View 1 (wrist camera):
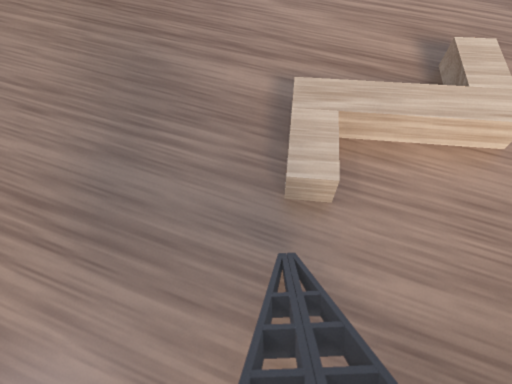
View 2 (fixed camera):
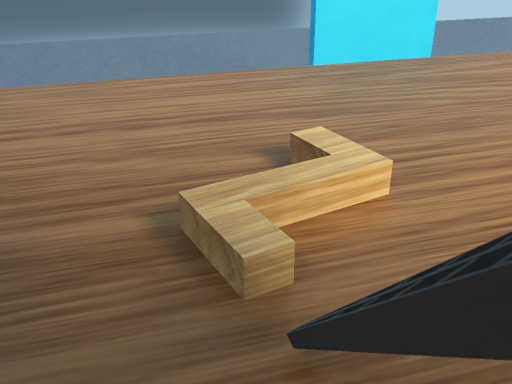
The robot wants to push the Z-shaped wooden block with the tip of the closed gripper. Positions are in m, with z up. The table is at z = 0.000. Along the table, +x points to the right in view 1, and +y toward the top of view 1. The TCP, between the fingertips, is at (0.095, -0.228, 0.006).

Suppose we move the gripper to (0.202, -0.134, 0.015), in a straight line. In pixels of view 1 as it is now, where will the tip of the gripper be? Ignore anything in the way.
(487, 72)

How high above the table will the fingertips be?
0.015 m

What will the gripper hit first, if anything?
The Z-shaped wooden block
